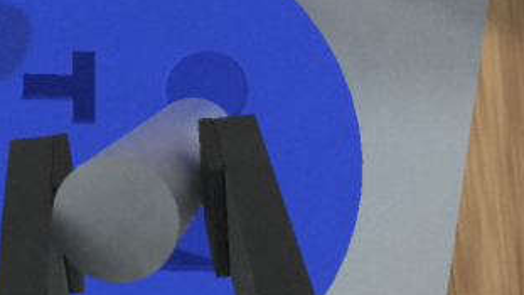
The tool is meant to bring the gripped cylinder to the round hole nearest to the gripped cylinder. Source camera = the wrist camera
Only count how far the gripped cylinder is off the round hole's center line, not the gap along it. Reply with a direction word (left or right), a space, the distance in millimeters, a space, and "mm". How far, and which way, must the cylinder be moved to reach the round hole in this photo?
right 3 mm
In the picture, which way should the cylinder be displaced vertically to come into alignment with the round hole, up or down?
Up
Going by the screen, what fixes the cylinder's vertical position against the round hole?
Bring it higher
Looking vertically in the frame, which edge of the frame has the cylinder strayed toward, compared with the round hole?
The bottom edge
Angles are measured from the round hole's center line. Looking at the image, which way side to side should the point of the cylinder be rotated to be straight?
Left
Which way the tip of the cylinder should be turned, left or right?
It should be turned to the left.
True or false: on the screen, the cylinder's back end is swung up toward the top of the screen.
True
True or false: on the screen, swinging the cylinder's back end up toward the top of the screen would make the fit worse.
True
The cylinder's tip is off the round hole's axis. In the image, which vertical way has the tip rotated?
Down
